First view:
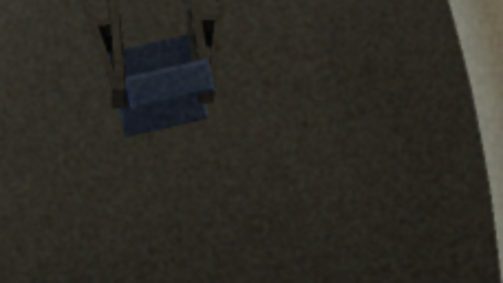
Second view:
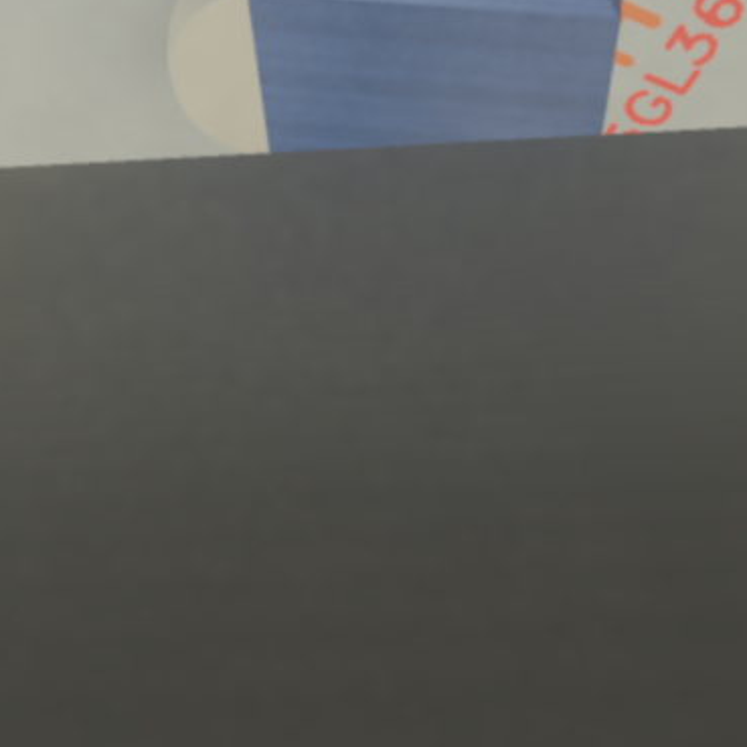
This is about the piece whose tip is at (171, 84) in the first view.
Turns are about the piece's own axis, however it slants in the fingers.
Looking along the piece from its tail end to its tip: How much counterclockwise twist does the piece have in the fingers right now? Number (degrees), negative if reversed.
-9
